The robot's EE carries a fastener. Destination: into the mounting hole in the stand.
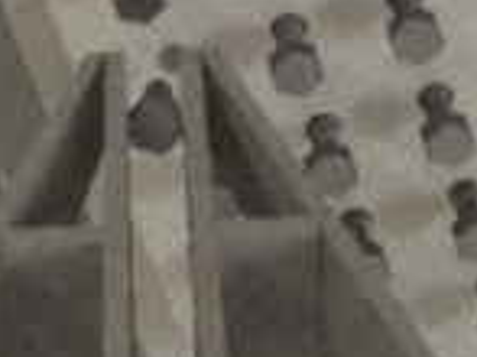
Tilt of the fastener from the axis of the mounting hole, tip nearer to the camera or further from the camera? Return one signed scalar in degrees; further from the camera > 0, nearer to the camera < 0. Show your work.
If it were straight, the fastener would be seen about 37° from end-on
It's seen about 8° from end-on
Its rear end leans 37 - 8 = 29° nearer to the camera, so its tip points further from the camera
=> +29

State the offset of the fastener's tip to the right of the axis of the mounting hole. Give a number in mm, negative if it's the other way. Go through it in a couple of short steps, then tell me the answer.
Tip at (158, 93), mounting hole at (175, 60)
Gap along the axis ≈ 3.7 mm
Pushed straight in, it lands at (157, 70)
Its miss has a component of 18.1 px to the left
Scale that way ≈ 10.18 px/mm
Offset = 18.1 / 10.18 = 1.8 mm
=> -1.8

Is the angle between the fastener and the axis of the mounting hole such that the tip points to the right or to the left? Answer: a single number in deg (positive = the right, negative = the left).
+1

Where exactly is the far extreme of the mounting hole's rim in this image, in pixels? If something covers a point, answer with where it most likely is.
(176, 76)

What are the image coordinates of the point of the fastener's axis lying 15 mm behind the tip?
(155, 117)

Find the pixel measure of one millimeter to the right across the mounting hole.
10.2
